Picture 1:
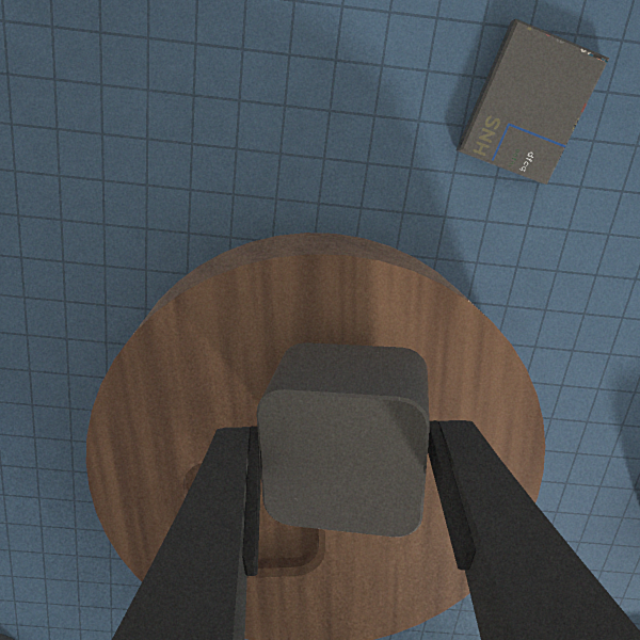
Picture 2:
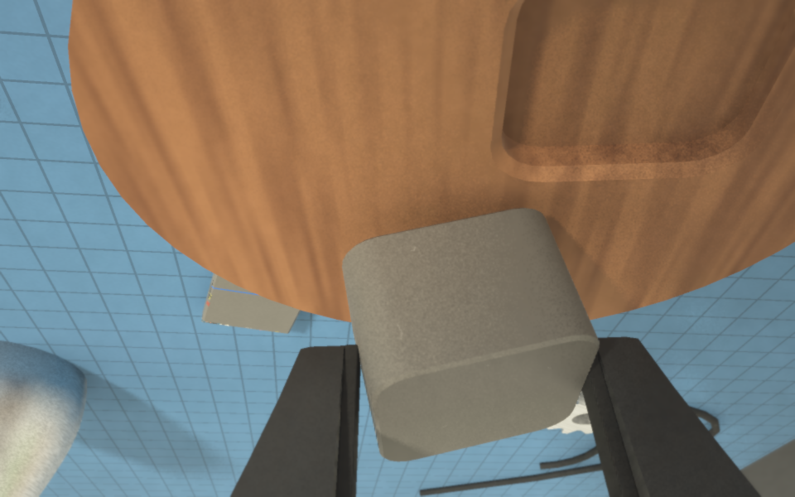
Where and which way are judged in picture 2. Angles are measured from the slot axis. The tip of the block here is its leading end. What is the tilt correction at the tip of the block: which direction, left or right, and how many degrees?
Right, 12°
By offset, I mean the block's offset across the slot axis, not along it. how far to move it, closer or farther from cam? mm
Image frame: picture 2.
closer, 29.0 mm
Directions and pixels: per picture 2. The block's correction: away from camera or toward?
Toward the camera.
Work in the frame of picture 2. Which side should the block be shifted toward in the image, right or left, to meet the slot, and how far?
Right, 31.3 mm
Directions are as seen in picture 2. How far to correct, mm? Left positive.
-31.3 mm
